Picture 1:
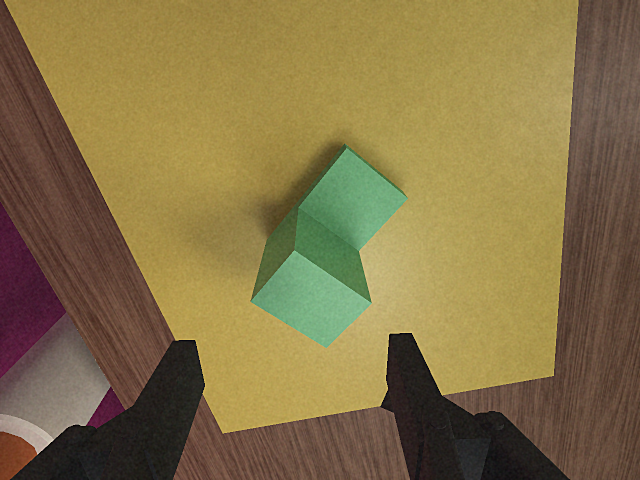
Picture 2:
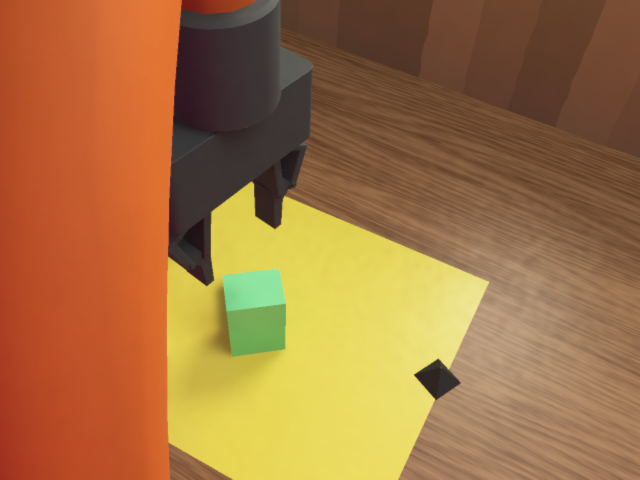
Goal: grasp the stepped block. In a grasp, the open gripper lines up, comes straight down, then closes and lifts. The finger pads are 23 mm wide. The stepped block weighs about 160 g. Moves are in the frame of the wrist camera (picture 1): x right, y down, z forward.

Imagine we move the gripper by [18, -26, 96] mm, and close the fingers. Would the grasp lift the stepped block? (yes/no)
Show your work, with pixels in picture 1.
Open fingertips: [279, 271] and [388, 267]
Their height above the table: 30 mm
Way in: a finger hits the stepped block at [270, 296].
Answer: no

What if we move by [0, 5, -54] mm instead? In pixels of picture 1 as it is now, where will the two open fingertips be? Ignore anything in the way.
[120, 469] and [432, 458]

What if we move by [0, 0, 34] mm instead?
[224, 339] and [373, 334]
